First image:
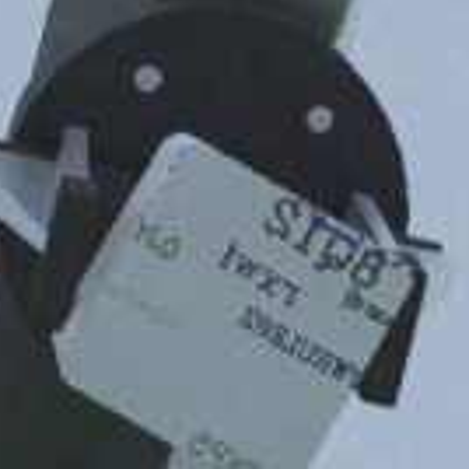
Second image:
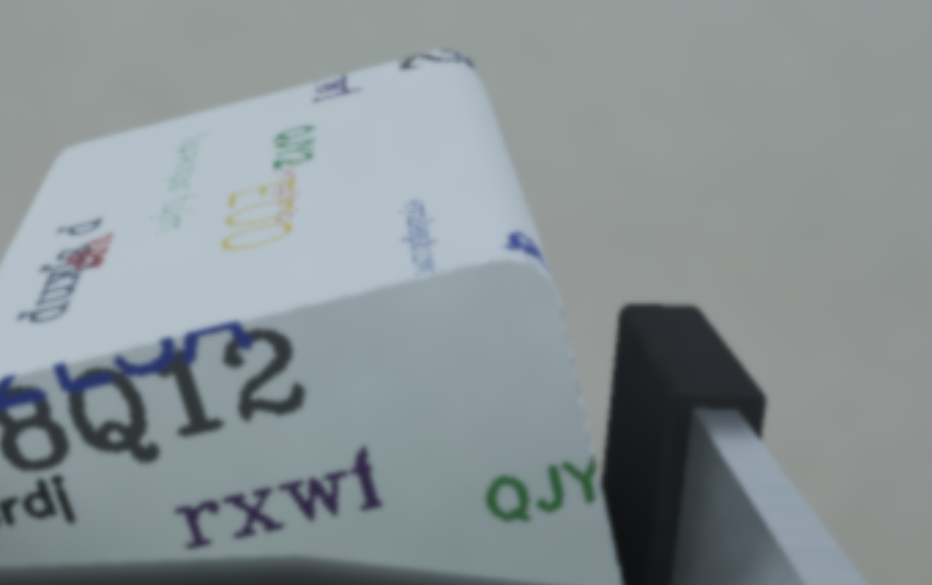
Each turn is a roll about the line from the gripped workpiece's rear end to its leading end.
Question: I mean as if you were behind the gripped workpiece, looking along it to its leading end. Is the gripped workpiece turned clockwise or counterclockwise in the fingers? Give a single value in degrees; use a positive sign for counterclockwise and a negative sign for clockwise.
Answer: 16.7
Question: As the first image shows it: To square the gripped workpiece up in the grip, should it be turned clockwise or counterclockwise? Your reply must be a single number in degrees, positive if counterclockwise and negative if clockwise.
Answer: 16.7
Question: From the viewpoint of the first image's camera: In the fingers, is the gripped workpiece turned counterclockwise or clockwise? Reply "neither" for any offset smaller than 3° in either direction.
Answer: clockwise
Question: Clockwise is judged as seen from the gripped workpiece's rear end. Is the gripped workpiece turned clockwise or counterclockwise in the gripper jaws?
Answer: counterclockwise
